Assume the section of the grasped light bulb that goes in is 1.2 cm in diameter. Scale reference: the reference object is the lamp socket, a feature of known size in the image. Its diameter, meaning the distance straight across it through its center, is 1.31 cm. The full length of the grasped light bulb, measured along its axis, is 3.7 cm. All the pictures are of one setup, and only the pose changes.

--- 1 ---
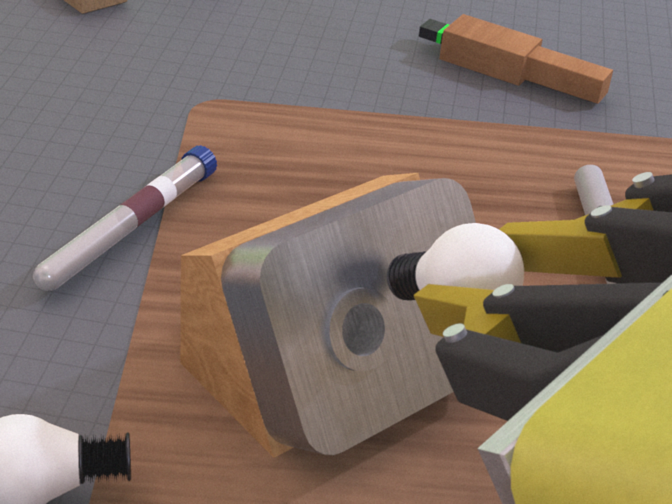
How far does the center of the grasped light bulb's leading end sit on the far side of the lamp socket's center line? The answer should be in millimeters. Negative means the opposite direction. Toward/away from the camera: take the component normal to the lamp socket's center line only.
8
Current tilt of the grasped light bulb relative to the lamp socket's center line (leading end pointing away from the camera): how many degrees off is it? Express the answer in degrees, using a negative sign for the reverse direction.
1
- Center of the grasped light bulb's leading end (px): x=404, y=277

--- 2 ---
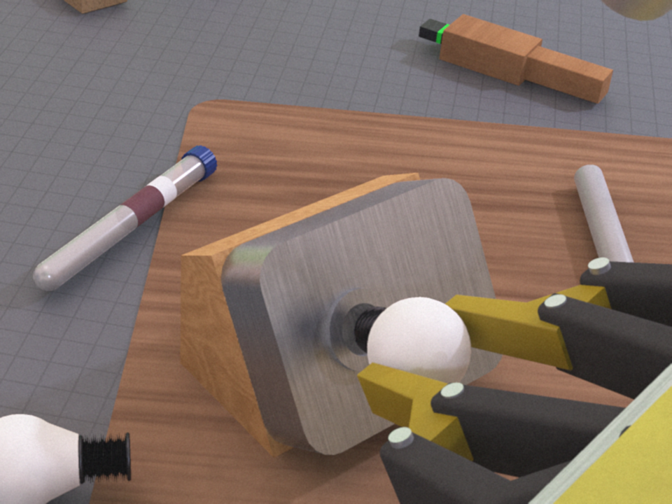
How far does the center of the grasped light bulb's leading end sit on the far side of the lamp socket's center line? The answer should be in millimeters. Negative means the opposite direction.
-2
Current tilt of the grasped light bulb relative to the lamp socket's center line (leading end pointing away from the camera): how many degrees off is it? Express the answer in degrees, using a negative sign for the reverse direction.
14
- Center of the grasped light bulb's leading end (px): x=375, y=330

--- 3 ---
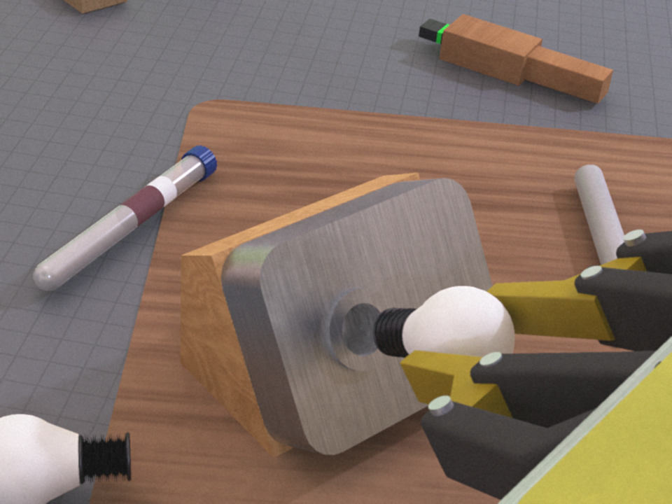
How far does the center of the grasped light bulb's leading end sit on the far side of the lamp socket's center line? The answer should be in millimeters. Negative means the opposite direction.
0
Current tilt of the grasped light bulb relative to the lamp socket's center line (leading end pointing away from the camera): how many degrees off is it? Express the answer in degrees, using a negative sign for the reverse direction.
0
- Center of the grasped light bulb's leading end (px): x=391, y=331

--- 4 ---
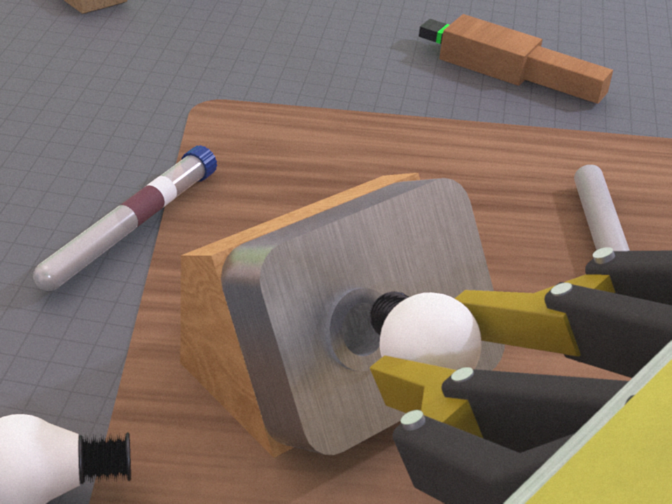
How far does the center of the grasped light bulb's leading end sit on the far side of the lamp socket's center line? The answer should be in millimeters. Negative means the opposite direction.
5
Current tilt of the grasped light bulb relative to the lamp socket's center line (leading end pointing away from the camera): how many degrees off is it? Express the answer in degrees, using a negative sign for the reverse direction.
16
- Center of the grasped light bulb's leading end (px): x=391, y=313
